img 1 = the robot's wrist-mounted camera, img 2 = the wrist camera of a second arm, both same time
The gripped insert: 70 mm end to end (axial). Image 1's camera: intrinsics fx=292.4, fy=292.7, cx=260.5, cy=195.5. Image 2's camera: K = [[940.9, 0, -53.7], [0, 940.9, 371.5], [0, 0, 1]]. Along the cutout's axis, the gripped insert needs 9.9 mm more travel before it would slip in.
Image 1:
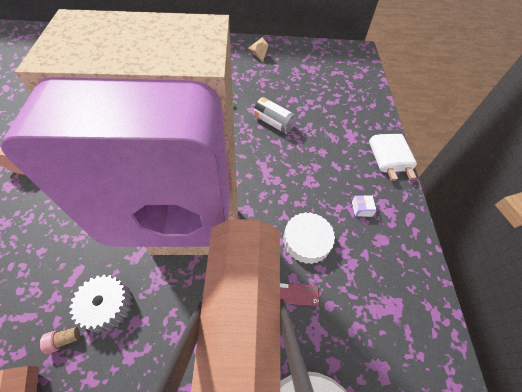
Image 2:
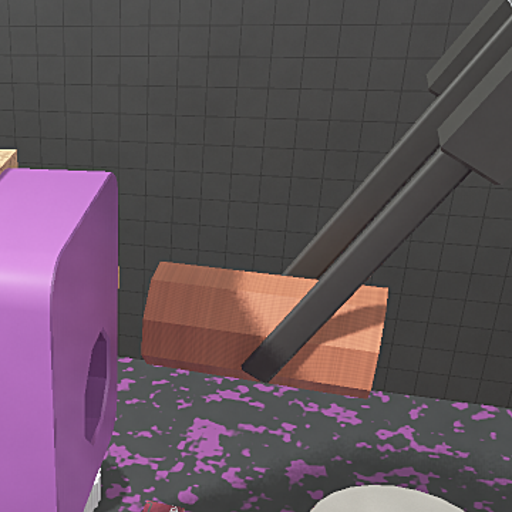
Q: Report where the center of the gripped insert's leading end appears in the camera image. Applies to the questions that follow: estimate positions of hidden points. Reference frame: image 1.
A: (246, 234)
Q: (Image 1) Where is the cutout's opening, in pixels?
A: (169, 222)
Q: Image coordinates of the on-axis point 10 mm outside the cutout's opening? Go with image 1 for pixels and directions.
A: (166, 239)
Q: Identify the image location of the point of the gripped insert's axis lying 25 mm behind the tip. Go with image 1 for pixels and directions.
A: (243, 284)
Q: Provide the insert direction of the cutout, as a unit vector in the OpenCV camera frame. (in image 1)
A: [-0.02, -0.84, 0.54]
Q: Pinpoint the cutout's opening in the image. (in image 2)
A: (97, 387)
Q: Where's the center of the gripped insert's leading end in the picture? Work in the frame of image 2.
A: (153, 313)
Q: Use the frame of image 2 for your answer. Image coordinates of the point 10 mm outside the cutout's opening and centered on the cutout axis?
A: (129, 390)
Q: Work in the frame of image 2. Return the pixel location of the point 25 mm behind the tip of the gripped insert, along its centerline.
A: (229, 323)
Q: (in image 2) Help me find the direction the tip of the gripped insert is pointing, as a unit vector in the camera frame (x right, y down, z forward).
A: [-0.92, -0.16, 0.37]
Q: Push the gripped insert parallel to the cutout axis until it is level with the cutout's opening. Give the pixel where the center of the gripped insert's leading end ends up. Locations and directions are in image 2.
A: (124, 310)
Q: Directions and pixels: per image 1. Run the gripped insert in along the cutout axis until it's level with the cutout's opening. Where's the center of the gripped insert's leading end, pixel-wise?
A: (246, 216)
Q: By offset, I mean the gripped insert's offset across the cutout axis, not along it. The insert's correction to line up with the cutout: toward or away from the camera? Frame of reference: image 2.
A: Toward
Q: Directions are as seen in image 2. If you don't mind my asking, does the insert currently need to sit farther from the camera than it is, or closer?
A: closer
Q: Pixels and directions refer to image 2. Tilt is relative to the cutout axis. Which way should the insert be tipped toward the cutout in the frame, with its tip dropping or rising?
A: dropping
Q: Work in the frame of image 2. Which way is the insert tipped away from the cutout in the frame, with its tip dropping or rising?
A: rising
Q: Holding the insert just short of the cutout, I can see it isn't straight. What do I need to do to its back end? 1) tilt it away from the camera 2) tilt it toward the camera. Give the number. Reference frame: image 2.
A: 1
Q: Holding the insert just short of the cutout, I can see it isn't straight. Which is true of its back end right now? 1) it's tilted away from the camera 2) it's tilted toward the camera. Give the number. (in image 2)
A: 2
